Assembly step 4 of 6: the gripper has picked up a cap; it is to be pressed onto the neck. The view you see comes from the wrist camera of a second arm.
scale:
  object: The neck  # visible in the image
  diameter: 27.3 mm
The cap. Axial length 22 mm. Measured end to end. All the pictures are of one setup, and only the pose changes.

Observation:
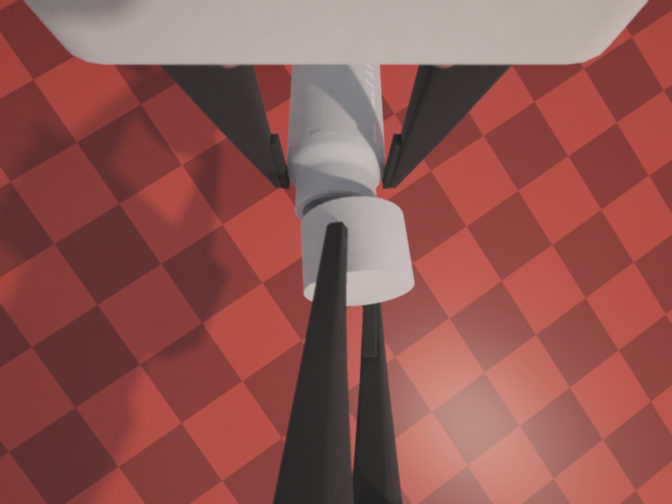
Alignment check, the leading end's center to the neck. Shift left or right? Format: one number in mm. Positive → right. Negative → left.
-5

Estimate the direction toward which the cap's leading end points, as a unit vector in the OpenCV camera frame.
[-0.08, -0.91, 0.40]

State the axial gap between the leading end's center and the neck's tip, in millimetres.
6 mm

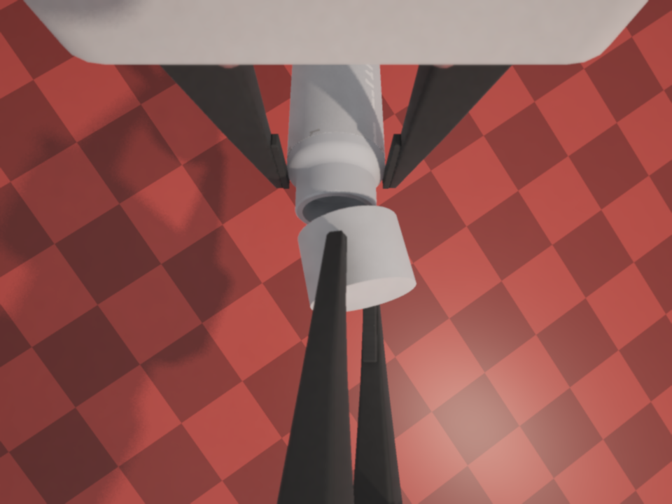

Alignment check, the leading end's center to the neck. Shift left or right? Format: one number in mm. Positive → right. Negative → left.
-4

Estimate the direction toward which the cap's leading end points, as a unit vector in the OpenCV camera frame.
[-0.20, -0.91, 0.36]

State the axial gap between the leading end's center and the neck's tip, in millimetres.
8 mm

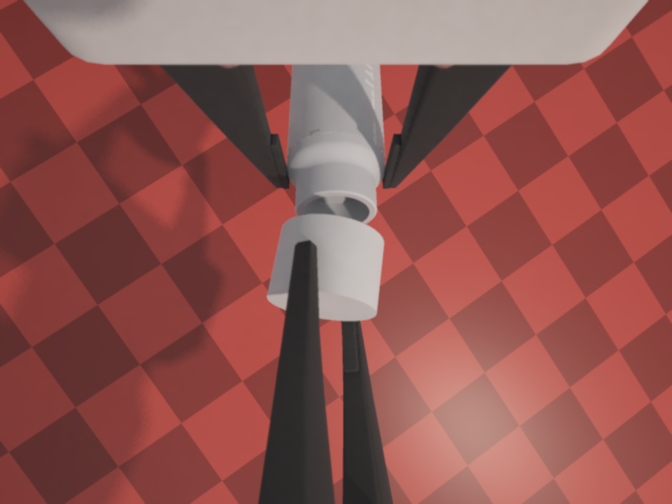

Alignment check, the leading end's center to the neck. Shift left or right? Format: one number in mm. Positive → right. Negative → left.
1

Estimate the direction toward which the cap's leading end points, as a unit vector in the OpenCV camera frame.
[0.14, -0.92, 0.37]

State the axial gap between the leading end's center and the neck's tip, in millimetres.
11 mm

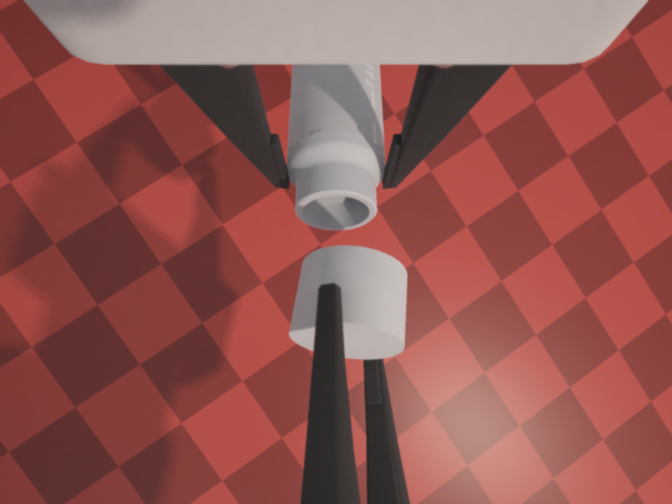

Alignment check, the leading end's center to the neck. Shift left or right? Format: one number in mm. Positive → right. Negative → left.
-6

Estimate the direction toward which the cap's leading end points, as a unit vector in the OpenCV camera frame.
[0.13, -0.86, 0.50]

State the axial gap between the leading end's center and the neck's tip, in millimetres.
22 mm

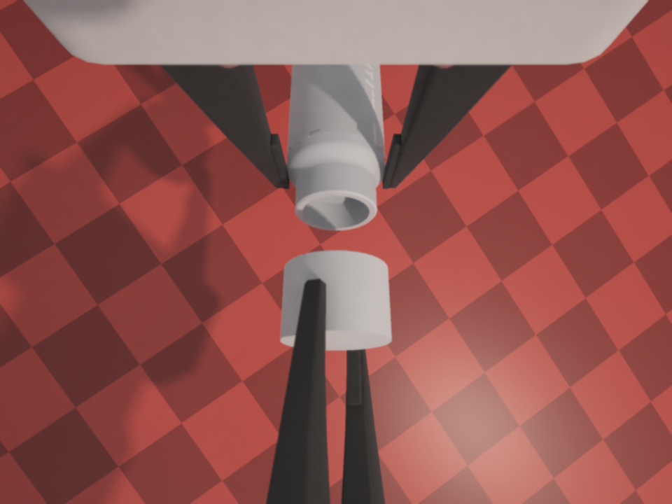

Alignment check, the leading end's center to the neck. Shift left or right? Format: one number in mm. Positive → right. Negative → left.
0

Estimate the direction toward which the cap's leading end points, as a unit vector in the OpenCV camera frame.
[0.00, -0.92, 0.39]

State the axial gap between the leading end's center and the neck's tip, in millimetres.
20 mm

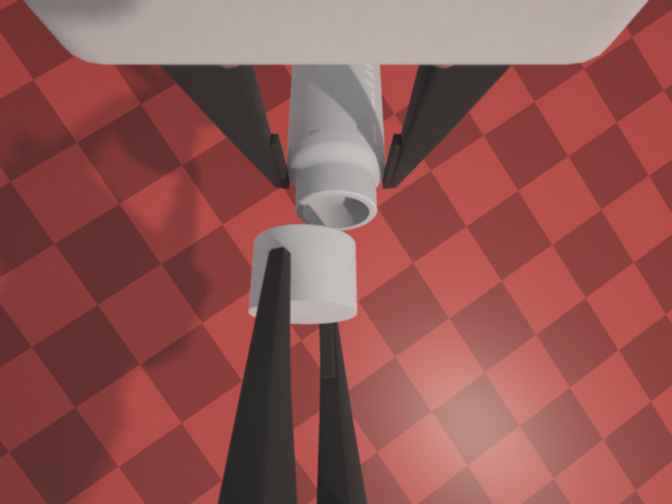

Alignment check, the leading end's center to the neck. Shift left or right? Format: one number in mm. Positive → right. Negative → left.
10

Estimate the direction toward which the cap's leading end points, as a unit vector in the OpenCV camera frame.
[0.00, -0.93, 0.36]

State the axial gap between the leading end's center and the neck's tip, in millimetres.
12 mm

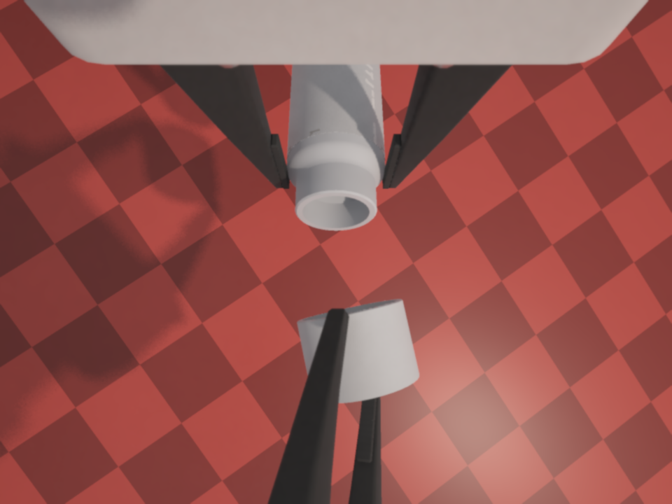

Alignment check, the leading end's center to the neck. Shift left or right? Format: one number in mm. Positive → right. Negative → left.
-4

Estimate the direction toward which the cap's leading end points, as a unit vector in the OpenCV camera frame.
[-0.21, -0.97, 0.10]

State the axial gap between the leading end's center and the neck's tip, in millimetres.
33 mm

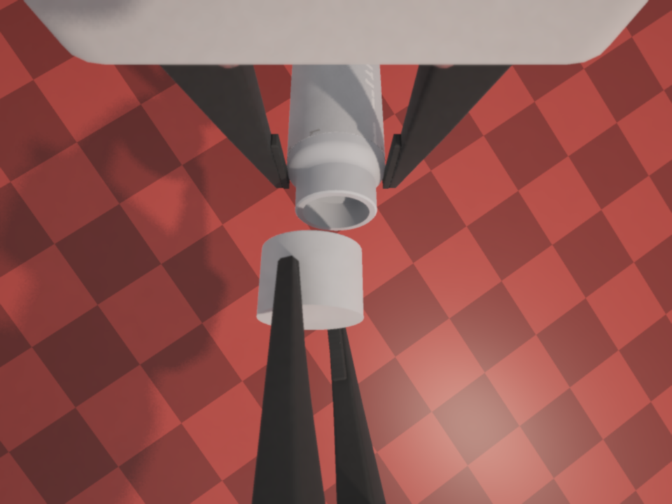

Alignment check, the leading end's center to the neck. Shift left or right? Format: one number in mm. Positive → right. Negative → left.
8

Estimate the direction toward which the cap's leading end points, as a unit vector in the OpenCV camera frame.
[0.00, -0.92, 0.39]

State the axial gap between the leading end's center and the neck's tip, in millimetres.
13 mm
